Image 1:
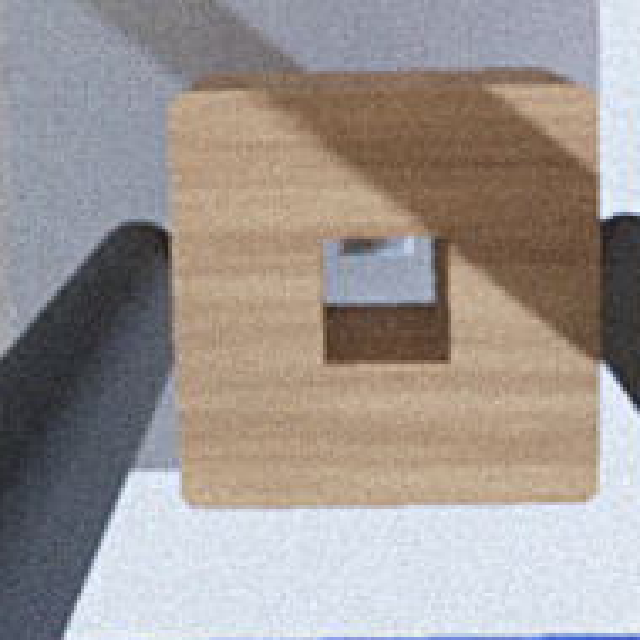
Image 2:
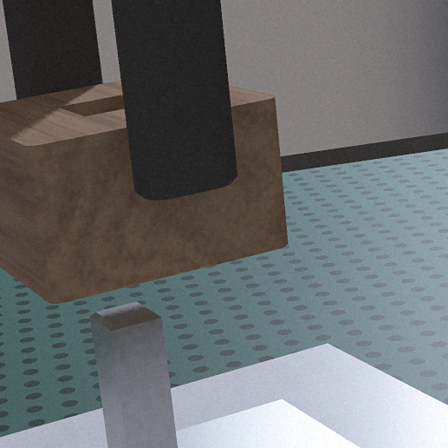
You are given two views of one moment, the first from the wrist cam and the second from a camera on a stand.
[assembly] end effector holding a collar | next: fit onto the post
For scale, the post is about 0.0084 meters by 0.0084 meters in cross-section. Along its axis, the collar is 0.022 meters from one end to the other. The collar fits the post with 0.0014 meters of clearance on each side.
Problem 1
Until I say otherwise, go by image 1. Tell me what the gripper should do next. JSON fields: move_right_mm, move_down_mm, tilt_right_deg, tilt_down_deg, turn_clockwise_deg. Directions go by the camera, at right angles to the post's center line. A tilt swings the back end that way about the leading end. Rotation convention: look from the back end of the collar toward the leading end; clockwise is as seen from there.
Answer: {"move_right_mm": 0.0, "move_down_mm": -1.3, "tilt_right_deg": 0, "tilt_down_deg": 0, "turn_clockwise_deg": 0}

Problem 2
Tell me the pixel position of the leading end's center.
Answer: [377, 249]

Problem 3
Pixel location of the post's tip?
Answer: [374, 219]

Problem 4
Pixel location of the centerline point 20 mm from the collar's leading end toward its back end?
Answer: [385, 296]

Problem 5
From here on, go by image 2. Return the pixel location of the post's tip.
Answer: [124, 312]

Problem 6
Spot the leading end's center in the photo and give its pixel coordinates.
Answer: [124, 246]

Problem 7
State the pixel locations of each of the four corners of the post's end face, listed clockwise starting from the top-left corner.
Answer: [95, 311], [136, 301], [154, 312], [112, 323]

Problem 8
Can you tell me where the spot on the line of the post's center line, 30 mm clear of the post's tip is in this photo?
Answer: [99, 119]

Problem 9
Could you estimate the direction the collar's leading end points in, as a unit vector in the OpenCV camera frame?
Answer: [0.11, 0.95, 0.28]

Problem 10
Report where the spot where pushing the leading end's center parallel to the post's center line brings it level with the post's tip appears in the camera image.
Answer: [132, 310]

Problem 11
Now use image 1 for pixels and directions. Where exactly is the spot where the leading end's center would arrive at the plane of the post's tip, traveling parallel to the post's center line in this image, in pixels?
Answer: [374, 230]
